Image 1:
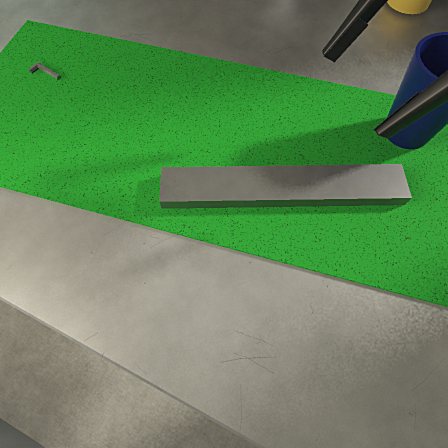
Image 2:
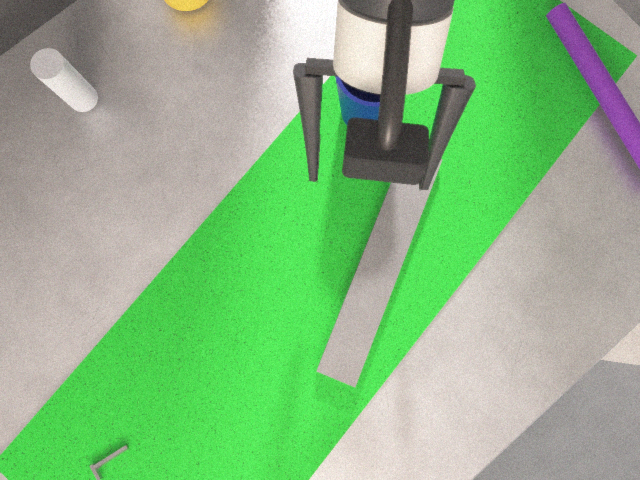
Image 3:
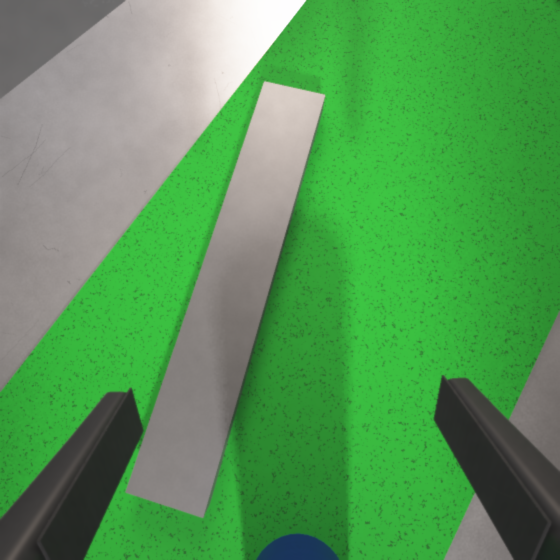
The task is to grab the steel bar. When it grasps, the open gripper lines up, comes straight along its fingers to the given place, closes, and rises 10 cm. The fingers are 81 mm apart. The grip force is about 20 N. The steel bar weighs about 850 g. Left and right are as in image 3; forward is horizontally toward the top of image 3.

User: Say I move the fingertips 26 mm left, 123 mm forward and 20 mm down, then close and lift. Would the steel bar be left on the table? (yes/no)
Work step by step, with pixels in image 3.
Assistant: Open fingertips: (125, 84) and (320, 75)
Their height above the table: 61 mm
Way in: clear.
Between the pads: nothing. They close 53 mm short of it.
Answer: yes
